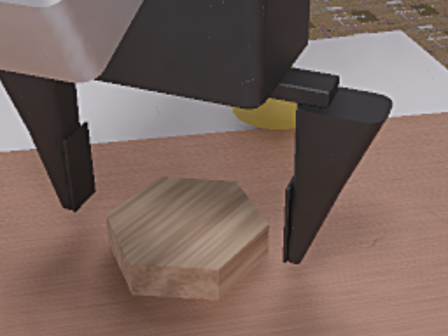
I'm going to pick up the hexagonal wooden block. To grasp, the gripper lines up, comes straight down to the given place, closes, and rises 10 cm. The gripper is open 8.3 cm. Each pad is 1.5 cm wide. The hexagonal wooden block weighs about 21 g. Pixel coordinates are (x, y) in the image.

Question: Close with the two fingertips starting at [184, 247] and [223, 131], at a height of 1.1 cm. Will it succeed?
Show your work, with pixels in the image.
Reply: Way in: a finger hits the hexagonal wooden block at [163, 239].
Answer: No
